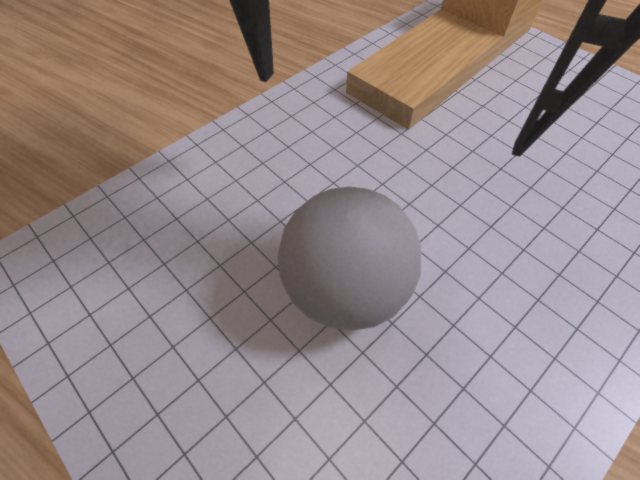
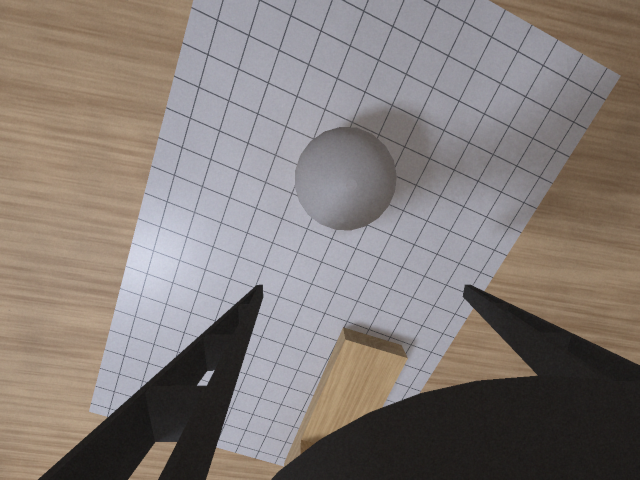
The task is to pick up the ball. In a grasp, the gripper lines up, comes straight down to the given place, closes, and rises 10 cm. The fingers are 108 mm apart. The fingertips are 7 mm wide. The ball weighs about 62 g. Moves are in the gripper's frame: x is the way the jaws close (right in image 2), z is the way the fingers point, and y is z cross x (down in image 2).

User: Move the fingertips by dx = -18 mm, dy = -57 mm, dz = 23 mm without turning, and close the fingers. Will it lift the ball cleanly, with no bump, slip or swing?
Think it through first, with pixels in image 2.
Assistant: Open fingertips: (232, 178) and (425, 180)
Their height above the table: 36 mm
Way in: clear.
The fingers overlap it by 22 mm from their tips.
Width at the pads: 55 mm
Once gripped, the pads press on it about 10° from head-on.
Weight: about 62 g
Center of mass: (344, 180), 2 mm horizontally from the middle of where it's gripped
The pads can hold that.
Answer: Yes.
